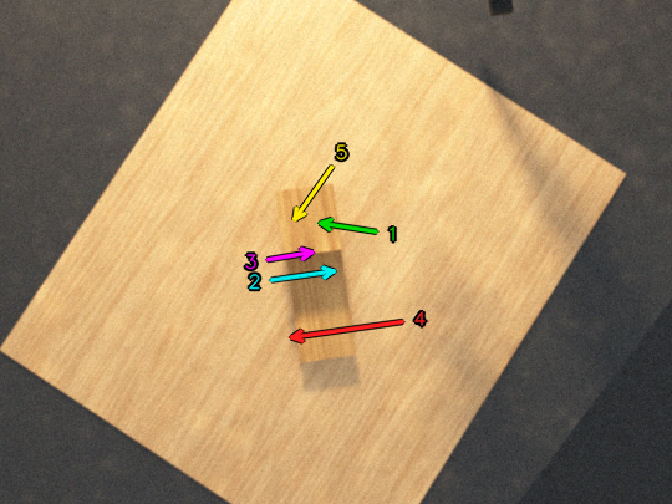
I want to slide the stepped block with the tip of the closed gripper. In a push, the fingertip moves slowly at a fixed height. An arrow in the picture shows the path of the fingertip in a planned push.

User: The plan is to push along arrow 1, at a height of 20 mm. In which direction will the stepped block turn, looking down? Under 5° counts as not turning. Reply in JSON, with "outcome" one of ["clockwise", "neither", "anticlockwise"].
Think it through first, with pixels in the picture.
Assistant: The push goes from (376, 231) to (320, 223).
In the picture, it goes mostly left.
The center of mass is at (313, 251).
The push's line passes above the center of mass.
Pushing left, above the center of mass, turns it counterclockwise.
Answer: {"outcome": "anticlockwise"}
